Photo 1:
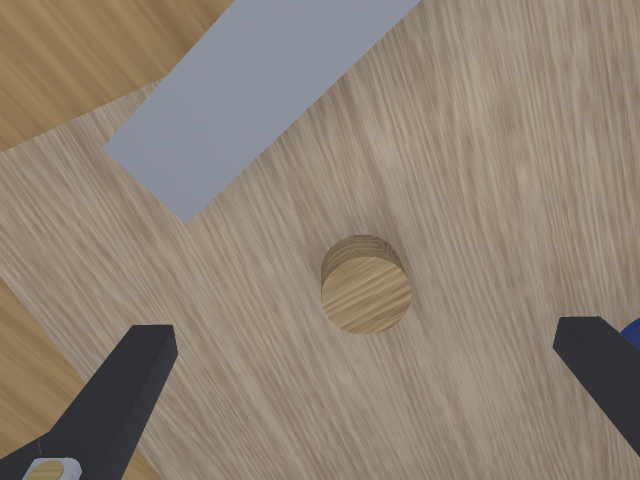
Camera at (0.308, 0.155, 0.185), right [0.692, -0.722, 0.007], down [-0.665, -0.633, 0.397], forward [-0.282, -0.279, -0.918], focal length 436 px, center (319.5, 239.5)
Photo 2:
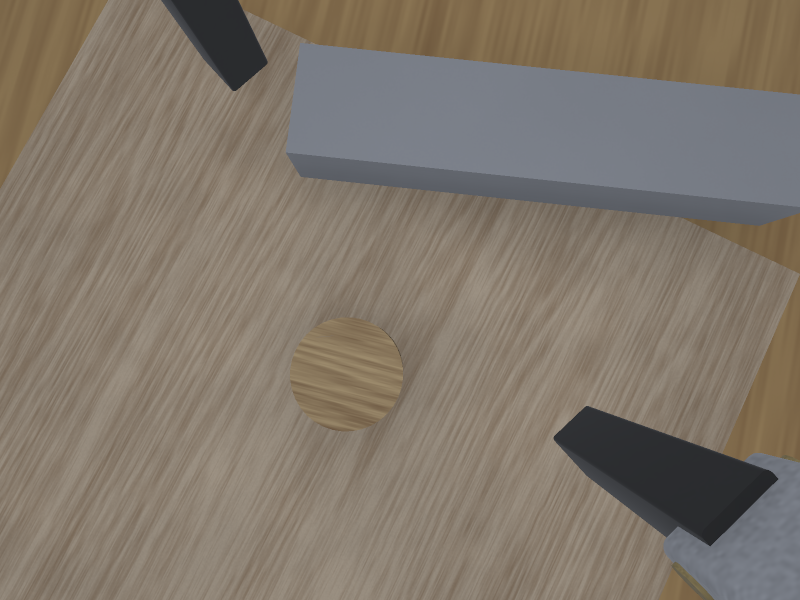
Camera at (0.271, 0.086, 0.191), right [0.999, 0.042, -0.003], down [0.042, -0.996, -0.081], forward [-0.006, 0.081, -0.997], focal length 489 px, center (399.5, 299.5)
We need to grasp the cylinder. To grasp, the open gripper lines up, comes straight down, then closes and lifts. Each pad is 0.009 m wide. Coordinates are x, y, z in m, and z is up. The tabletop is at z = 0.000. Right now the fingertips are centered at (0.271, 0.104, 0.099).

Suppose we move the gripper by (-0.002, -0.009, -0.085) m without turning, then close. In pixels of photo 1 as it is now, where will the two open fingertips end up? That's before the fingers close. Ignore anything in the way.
(249, 233) and (462, 229)

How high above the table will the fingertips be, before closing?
0.014 m

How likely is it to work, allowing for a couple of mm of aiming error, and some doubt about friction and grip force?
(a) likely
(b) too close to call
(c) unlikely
c

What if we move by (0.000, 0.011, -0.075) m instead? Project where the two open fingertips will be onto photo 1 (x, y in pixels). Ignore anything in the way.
(209, 205) and (441, 201)

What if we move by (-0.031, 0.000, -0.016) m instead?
(128, 370) and (437, 364)
